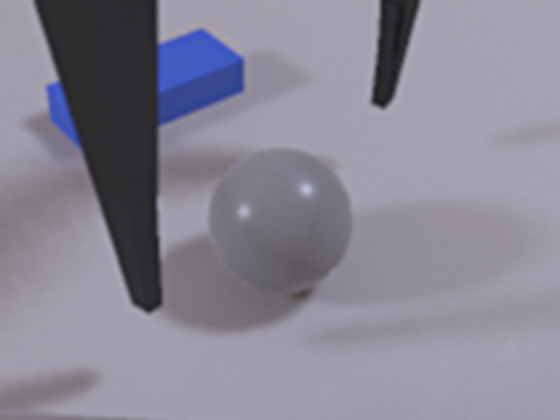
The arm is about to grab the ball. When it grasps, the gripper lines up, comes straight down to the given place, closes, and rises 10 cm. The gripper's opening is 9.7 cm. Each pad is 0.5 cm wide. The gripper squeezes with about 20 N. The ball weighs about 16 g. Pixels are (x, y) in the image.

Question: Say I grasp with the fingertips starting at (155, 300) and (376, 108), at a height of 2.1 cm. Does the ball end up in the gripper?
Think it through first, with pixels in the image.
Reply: Way in: clear.
The fingers overlap it by 1.6 cm from their tips.
Width at the pads: 3.5 cm
Once gripped, the pads press on it about 15° from head-on.
Weight: about 16 g
Center of mass: (280, 220), 0.5 cm horizontally from the middle of where it's gripped
The pads can hold that.
Answer: Yes.
